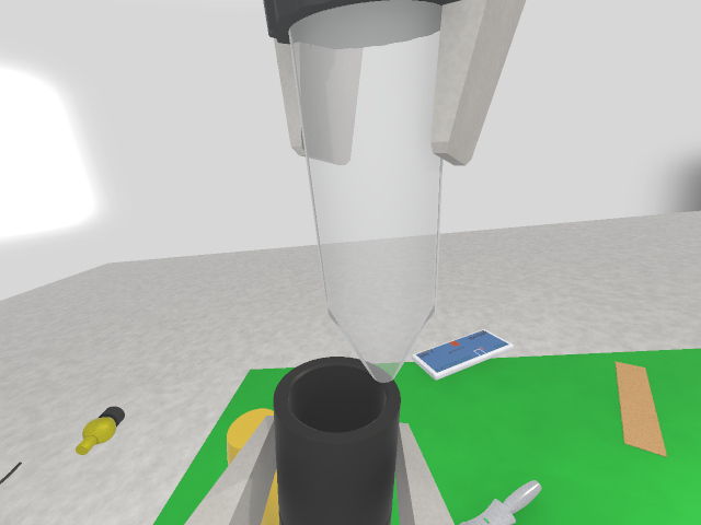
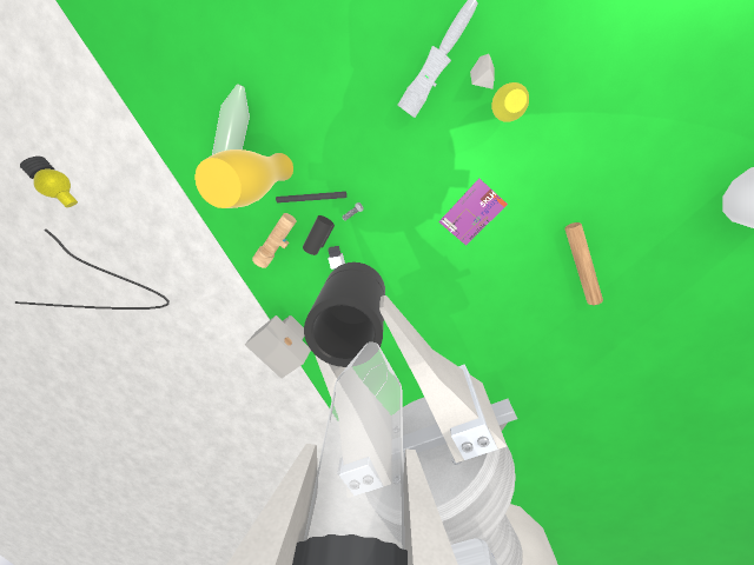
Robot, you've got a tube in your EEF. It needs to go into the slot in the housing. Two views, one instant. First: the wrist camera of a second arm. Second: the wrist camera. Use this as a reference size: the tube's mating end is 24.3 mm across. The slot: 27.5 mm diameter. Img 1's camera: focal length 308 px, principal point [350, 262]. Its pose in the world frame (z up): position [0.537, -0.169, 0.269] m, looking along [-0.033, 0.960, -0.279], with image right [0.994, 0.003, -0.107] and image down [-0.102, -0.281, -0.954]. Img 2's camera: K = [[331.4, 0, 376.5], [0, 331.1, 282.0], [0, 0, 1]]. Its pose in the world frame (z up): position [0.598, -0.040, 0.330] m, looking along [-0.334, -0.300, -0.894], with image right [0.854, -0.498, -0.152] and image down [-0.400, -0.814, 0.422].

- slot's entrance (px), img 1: [337, 391]
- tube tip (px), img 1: [383, 373]
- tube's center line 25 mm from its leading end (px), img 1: [379, 288]
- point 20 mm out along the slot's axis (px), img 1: [338, 328]
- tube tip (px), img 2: [372, 347]
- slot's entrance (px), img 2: [343, 333]
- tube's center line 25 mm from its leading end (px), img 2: [367, 397]
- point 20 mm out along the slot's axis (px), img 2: [336, 359]
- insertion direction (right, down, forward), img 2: [0.04, -0.36, 0.93]
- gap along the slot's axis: 11.1 mm
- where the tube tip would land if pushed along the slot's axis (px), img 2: [373, 334]
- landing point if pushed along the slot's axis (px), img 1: [381, 409]
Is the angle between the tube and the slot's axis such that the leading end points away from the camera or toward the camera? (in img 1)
away
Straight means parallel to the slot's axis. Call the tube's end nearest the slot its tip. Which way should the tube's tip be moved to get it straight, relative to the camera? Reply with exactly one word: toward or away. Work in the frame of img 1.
toward
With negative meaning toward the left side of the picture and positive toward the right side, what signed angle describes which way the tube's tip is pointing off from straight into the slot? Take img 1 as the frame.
+6°
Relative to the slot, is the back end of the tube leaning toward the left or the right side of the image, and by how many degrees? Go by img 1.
Toward the left side, 6 degrees
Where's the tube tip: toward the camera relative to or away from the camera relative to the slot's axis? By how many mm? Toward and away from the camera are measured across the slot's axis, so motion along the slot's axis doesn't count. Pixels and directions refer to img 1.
toward, 6.0 mm
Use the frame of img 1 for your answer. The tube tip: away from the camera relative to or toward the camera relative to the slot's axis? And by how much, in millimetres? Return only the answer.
toward, 6.0 mm
